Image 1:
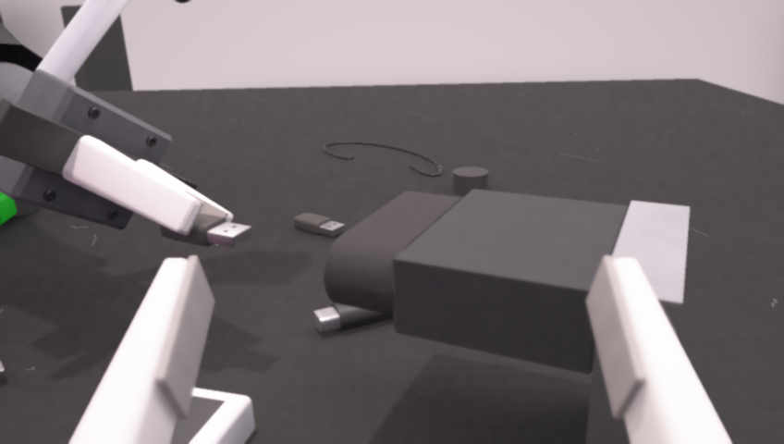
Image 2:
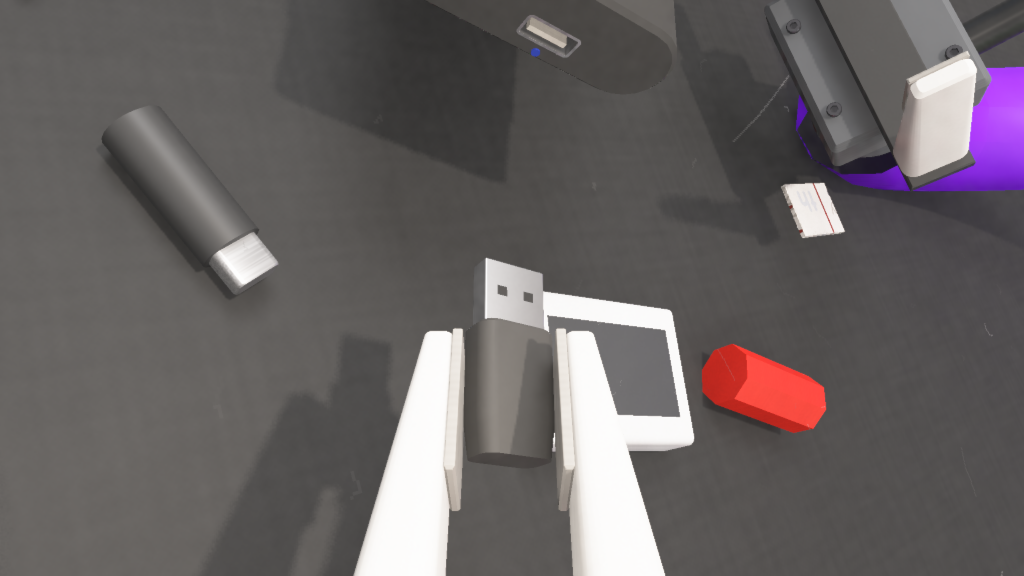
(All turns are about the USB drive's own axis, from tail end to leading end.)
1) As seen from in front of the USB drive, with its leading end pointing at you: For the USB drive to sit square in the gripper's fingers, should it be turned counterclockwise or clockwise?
Clockwise
